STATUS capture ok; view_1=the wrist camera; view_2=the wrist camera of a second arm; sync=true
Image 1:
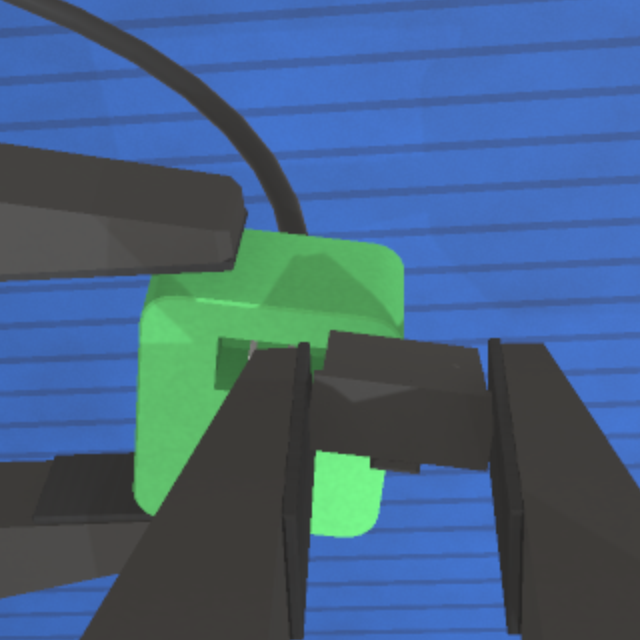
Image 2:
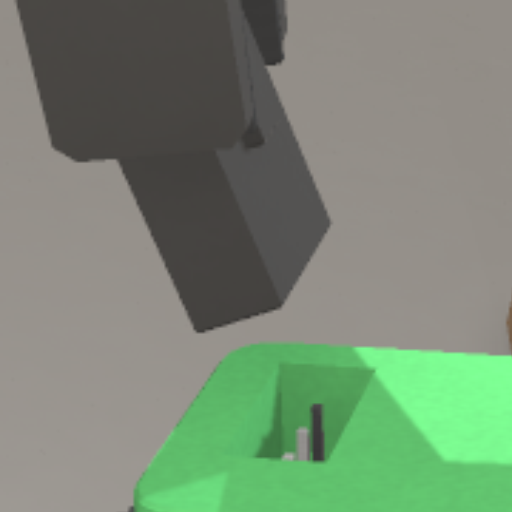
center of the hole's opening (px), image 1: [288, 371]
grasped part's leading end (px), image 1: [399, 369]
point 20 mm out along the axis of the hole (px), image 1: [275, 485]
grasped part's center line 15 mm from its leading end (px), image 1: [400, 405]
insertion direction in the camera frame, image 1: [0.01, -0.58, 0.82]
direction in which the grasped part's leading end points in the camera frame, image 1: [-0.01, -0.25, 0.97]
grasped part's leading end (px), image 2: [267, 279]
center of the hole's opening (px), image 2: [302, 410]
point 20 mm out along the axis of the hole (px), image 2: [291, 119]
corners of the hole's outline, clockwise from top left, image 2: [279, 362], [376, 368], [326, 462], [221, 455]
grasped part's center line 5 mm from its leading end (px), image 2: [239, 215]
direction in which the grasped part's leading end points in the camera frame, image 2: [0.37, 0.83, 0.42]
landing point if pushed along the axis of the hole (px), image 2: [270, 342]
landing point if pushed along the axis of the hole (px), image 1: [400, 344]
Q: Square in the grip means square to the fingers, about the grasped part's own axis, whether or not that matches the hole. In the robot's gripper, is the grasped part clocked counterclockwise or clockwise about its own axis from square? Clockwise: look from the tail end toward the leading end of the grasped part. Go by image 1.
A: clockwise
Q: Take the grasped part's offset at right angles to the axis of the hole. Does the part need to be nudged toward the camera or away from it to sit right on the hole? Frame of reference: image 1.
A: Away from it
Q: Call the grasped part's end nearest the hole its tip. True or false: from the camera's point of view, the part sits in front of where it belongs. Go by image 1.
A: True
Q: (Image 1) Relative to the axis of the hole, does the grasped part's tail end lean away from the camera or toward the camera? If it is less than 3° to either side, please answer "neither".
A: toward
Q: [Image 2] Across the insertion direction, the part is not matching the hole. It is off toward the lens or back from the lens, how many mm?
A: Back from the lens, 12.5 mm.
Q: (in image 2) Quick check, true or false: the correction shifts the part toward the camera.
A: True
